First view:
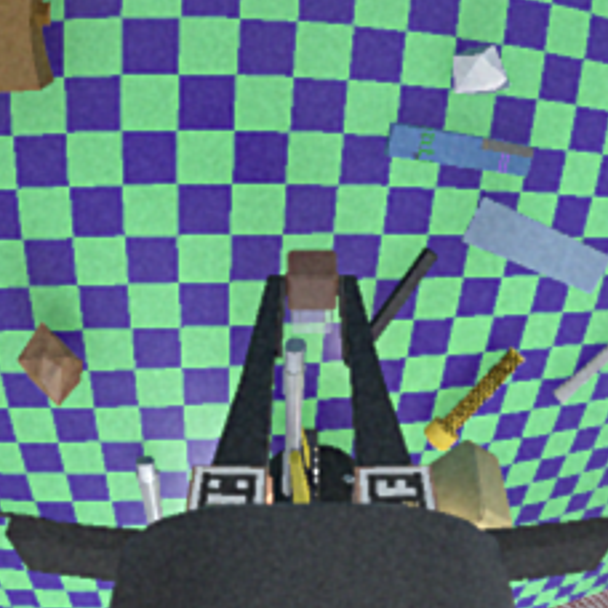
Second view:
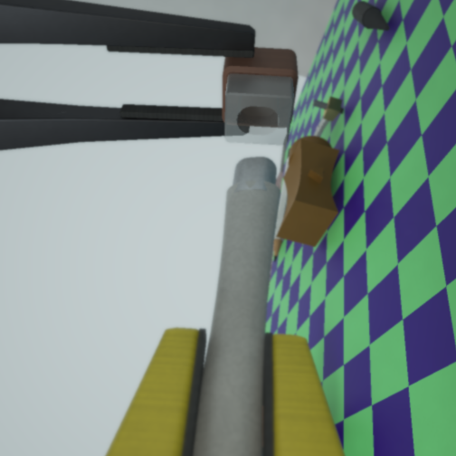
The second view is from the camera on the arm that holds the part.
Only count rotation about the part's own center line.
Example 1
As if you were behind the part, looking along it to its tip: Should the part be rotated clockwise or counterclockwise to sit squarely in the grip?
Clockwise
